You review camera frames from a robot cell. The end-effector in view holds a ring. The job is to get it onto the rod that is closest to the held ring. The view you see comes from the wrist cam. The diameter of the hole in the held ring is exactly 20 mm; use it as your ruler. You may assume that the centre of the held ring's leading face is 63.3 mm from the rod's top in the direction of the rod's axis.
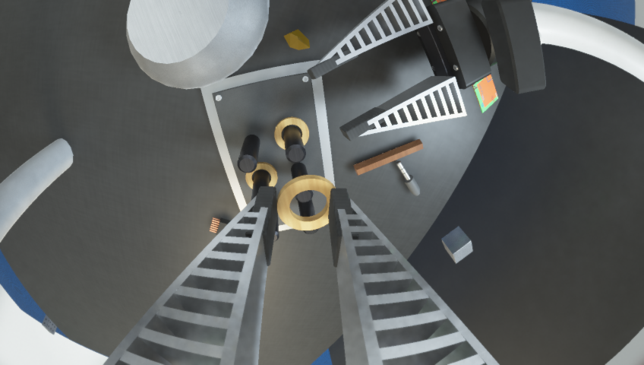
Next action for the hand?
It's lined up and straight, so slide it straight on.
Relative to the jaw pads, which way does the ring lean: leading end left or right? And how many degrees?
Can't tell exactly from this view: probably between 30 degrees left and 1 degree left. A closer look or another angle would help.
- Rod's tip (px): [296, 154]
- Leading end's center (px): [307, 201]
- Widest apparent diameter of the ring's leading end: 62 px
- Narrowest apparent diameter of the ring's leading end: 50 px
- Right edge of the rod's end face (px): [303, 153]
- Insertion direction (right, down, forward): [-0.18, -0.51, 0.84]
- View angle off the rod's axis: 24 degrees
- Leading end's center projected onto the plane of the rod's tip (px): [296, 153]
